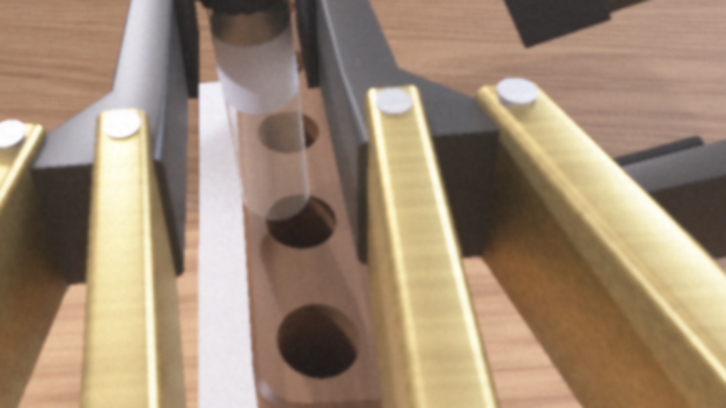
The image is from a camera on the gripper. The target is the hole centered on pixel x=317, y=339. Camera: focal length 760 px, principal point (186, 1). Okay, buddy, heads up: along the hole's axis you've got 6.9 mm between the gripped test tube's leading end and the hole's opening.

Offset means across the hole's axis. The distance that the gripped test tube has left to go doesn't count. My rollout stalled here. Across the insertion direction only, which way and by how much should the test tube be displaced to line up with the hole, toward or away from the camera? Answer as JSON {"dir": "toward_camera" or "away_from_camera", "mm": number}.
{"dir": "toward_camera", "mm": 35.0}
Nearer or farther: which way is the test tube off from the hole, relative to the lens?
Farther
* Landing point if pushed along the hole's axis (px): (277, 213)
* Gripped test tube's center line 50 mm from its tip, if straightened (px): (261, 28)
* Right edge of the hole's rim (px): (359, 339)
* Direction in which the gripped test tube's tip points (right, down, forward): [0.16, 0.77, 0.62]
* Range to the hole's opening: 17.9 cm
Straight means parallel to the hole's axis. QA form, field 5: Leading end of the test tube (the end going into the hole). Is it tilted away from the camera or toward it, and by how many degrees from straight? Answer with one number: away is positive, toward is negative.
6°
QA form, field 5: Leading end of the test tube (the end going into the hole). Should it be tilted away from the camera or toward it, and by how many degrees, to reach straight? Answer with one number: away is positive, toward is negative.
-6°
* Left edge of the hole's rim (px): (276, 340)
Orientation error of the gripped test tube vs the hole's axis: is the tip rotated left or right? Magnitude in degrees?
Right, 2 degrees
